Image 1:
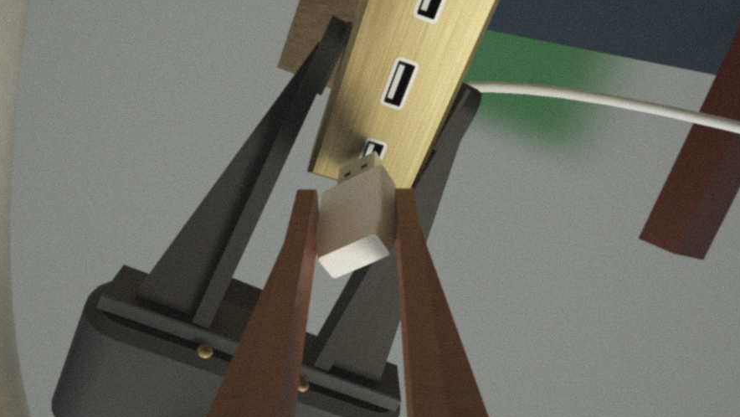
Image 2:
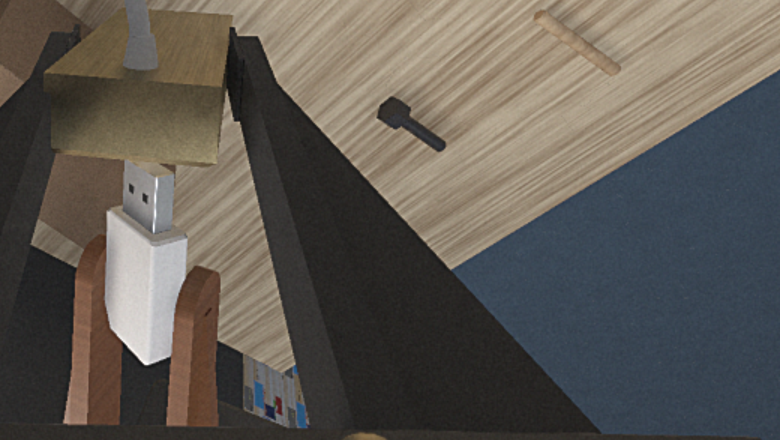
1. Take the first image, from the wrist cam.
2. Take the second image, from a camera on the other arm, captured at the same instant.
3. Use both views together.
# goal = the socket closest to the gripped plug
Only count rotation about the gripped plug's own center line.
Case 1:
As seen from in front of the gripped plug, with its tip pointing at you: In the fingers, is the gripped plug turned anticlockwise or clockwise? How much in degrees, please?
clockwise, 29 degrees
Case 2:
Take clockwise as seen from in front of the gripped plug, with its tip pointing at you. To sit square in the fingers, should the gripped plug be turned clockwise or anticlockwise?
anticlockwise
